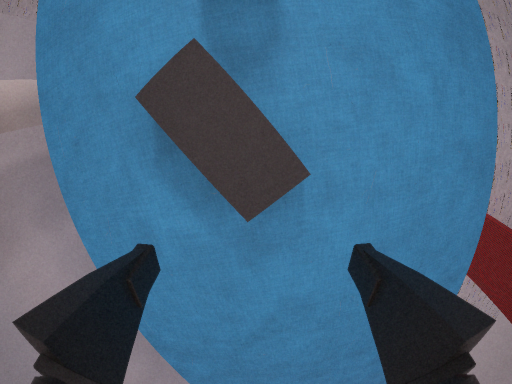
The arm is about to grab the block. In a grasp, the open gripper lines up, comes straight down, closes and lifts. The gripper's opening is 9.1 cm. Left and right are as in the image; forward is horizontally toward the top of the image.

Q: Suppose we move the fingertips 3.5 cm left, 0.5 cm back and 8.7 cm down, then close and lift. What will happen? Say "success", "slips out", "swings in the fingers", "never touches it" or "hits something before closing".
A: hits something before closing

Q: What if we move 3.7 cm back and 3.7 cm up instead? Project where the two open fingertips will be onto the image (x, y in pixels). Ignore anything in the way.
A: [155, 364] and [353, 363]

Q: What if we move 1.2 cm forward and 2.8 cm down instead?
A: [171, 210] and [335, 209]

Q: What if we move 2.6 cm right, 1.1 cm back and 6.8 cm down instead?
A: [227, 216] and [345, 215]

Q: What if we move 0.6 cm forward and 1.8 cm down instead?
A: [167, 229] and [340, 229]
